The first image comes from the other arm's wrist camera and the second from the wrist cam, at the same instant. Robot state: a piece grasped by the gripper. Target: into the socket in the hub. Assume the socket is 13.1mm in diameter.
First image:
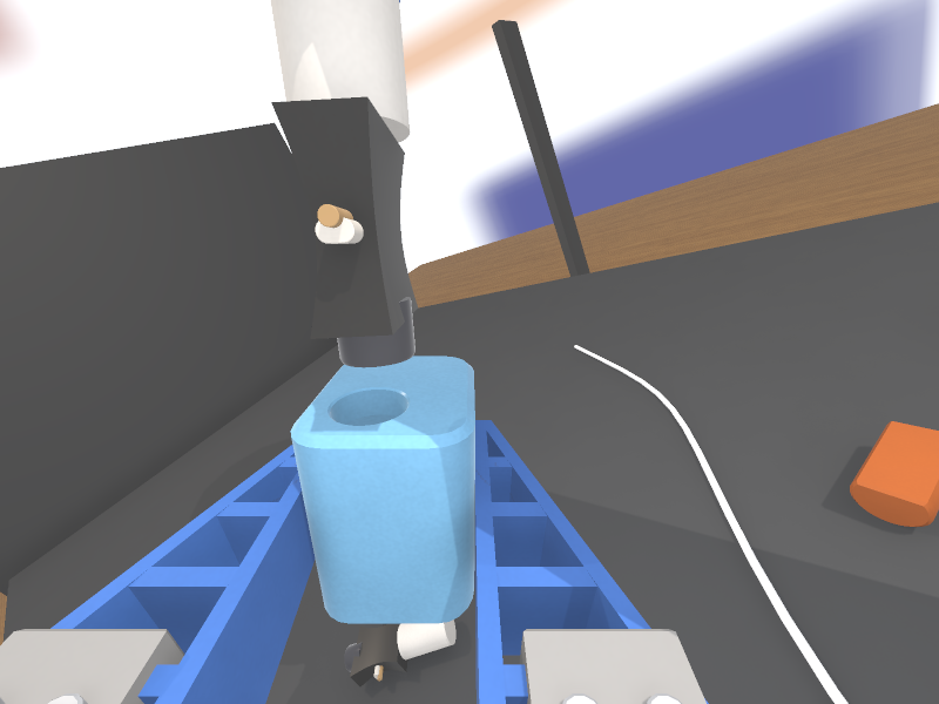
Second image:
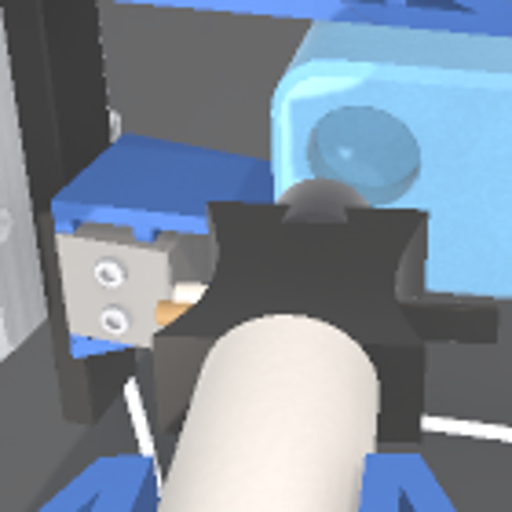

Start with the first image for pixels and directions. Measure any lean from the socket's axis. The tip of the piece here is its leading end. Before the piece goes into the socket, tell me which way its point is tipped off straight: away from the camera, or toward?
Toward
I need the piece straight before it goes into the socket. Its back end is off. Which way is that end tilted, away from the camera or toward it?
Away from the camera.
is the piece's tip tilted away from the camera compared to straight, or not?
no
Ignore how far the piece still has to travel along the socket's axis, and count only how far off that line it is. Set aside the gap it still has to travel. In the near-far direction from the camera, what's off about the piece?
It's too near the camera.
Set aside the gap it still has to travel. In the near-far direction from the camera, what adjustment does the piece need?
Move it farther from the camera.
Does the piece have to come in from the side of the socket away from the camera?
No
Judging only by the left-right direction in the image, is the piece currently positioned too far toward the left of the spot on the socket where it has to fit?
No
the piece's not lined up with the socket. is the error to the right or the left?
to the right
